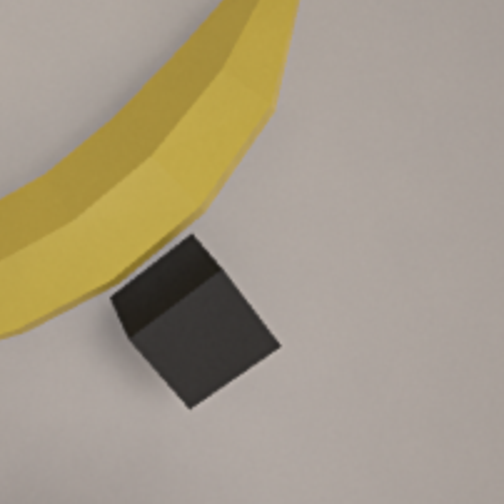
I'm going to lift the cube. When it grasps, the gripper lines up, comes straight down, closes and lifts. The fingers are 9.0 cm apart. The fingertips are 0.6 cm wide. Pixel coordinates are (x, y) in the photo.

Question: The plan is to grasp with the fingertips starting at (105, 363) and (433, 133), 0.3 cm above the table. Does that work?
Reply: Yes
